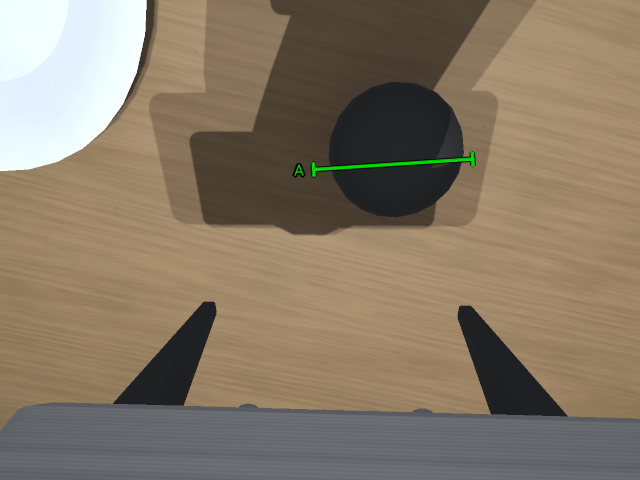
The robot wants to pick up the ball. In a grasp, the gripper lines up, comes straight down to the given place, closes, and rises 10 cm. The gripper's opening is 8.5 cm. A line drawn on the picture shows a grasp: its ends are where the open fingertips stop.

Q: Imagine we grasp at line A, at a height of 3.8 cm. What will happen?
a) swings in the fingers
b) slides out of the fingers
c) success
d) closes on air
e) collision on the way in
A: c

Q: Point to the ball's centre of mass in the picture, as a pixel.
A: (393, 152)
